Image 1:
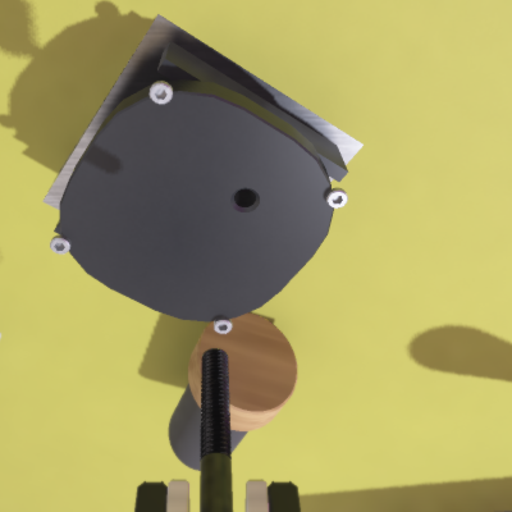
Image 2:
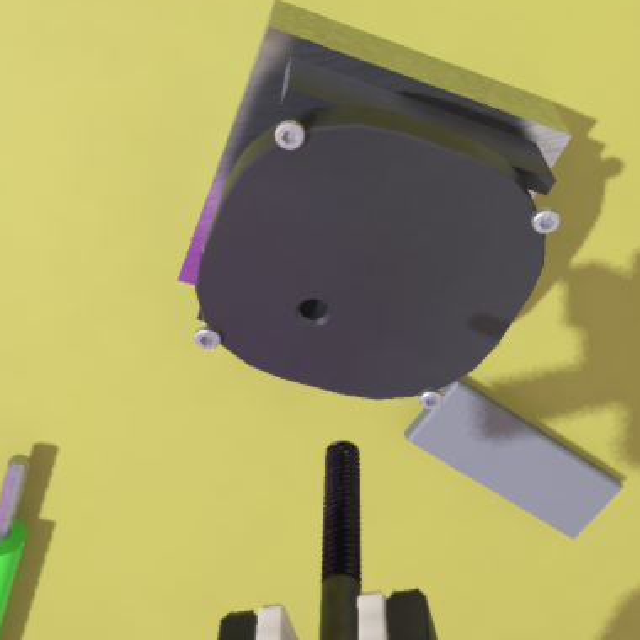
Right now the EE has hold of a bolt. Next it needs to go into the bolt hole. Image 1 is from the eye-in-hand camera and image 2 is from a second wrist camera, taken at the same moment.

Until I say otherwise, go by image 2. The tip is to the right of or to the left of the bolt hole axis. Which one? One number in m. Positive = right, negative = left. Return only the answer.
0.0040

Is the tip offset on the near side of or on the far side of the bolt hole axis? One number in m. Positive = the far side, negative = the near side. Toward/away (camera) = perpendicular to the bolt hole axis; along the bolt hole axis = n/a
-0.0080

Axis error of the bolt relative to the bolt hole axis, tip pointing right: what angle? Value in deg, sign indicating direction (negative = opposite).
1

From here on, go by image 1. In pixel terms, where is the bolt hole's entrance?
(245, 200)

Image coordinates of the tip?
(214, 356)

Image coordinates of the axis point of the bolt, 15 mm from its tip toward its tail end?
(215, 459)

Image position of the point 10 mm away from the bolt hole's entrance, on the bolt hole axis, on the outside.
(247, 231)

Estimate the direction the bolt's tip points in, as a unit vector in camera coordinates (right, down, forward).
[-0.01, -0.47, 0.88]

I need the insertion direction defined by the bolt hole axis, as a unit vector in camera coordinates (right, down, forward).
[0.00, -0.43, 0.90]

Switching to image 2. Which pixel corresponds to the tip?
(342, 451)

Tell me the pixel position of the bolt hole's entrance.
(313, 312)

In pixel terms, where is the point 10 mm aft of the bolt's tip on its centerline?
(341, 534)

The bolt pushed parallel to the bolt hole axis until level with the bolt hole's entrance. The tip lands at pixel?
(339, 273)

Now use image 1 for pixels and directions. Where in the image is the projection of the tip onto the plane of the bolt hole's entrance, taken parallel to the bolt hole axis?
(216, 229)
